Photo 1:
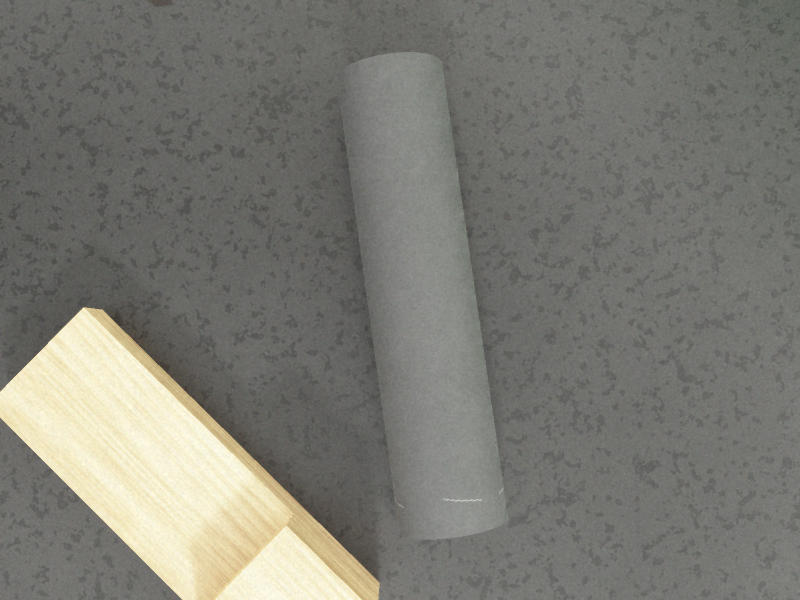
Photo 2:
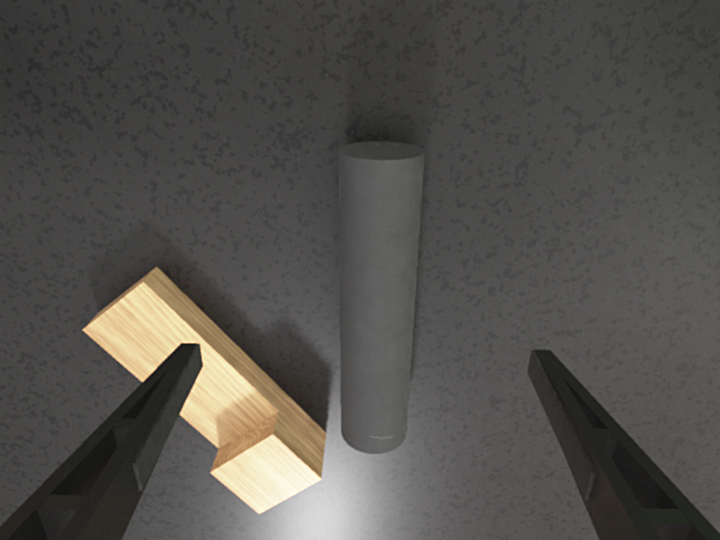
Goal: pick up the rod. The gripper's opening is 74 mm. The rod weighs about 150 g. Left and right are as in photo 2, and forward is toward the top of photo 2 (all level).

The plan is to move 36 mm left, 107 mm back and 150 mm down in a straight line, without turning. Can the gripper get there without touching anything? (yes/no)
no
